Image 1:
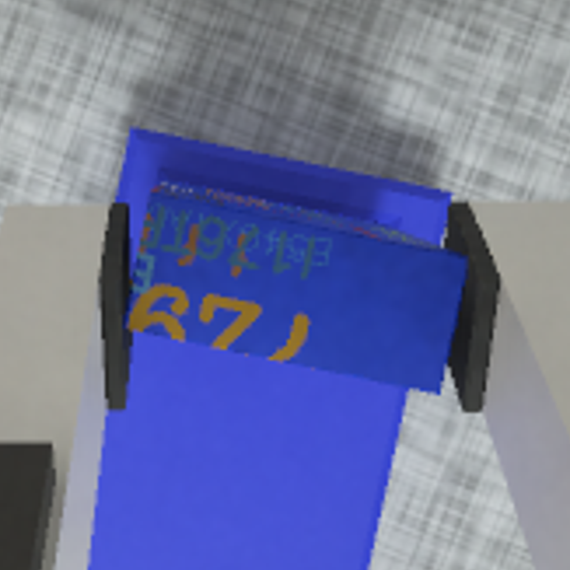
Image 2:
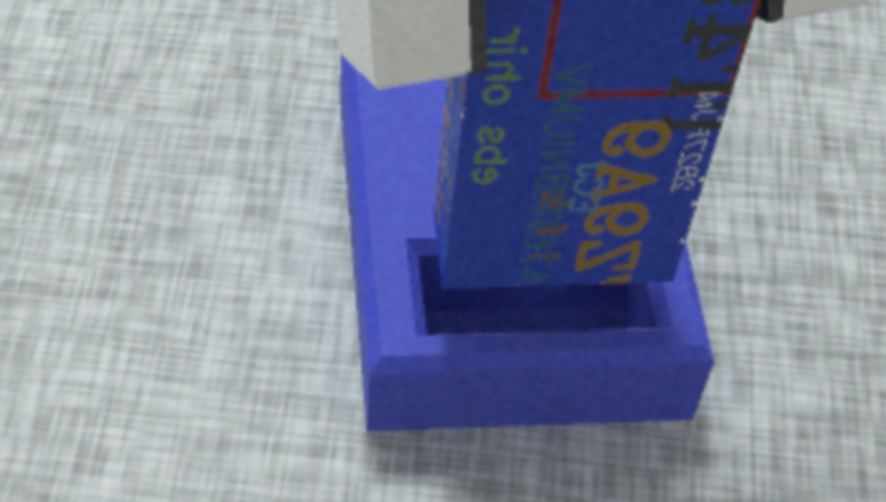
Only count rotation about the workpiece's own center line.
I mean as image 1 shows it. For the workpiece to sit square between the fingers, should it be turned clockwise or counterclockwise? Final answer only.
Counterclockwise
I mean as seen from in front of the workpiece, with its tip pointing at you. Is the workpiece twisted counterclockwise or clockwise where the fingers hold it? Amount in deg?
12 degrees counterclockwise
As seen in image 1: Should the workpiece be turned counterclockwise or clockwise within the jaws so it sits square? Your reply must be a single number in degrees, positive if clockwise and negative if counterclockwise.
-12
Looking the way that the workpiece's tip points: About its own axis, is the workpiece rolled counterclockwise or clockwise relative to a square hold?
Clockwise
